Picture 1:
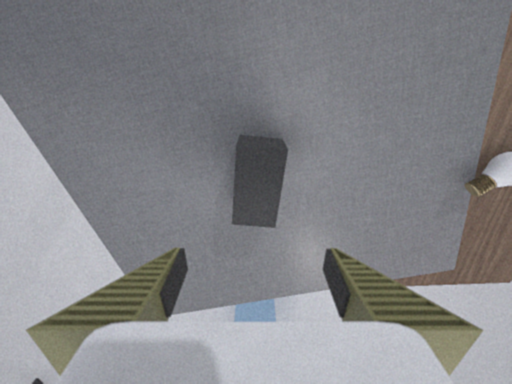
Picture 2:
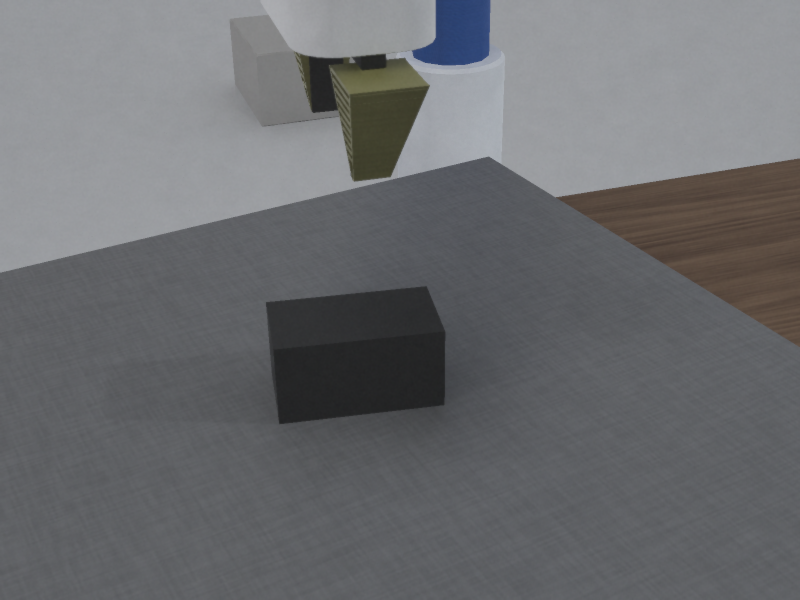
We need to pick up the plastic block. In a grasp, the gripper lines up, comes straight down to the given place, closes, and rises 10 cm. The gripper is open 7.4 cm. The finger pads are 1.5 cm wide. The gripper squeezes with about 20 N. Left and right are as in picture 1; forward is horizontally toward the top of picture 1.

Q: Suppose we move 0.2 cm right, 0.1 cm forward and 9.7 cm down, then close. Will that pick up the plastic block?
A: Yes

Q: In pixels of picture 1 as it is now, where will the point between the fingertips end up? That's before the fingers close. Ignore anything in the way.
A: (257, 183)

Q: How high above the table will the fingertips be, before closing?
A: 3.0 cm
